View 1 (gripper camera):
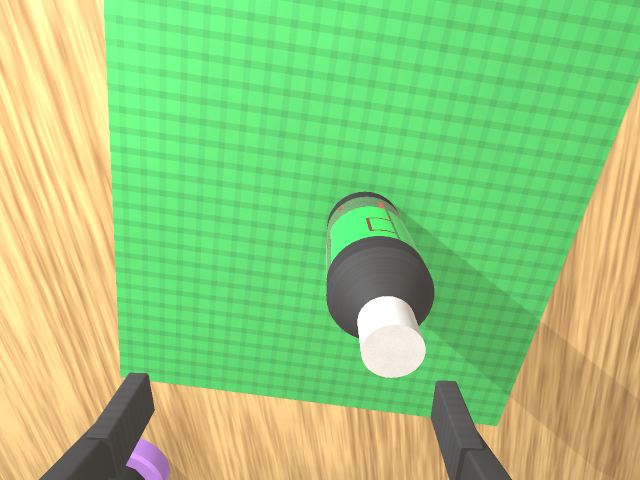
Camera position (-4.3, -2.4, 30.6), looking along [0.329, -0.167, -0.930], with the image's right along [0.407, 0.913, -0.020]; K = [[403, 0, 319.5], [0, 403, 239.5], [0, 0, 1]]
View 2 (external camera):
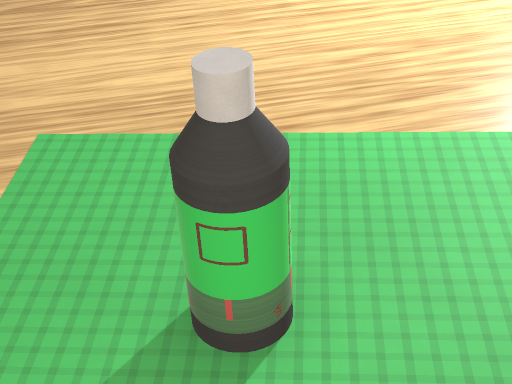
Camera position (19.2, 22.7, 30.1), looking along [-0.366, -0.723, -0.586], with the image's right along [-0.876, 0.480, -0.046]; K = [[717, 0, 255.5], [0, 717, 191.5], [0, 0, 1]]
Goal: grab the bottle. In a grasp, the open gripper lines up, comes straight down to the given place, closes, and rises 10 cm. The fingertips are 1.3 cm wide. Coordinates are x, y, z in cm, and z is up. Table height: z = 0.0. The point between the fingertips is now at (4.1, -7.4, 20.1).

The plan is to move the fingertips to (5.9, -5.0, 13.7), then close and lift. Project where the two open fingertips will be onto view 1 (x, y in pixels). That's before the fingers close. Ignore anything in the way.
(269, 308) and (461, 312)

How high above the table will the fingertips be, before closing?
13.7 cm

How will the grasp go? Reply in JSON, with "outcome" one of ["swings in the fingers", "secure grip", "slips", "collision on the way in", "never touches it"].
{"outcome": "secure grip"}
